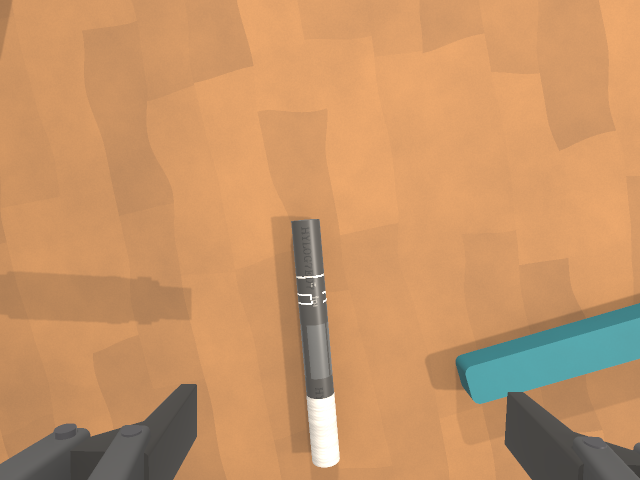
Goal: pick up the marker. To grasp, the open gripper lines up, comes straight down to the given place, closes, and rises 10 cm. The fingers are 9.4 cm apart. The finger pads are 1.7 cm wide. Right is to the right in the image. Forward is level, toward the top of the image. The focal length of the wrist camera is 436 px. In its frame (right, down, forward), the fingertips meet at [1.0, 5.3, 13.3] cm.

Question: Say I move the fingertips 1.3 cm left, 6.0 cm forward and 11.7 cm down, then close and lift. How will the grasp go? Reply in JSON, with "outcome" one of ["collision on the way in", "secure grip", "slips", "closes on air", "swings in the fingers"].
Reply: {"outcome": "secure grip"}

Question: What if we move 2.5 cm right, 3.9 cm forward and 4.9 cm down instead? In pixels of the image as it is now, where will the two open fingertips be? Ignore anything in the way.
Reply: [290, 263] and [520, 268]

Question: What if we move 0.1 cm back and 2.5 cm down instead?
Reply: [217, 380] and [476, 386]

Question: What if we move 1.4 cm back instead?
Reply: [198, 453] and [504, 461]
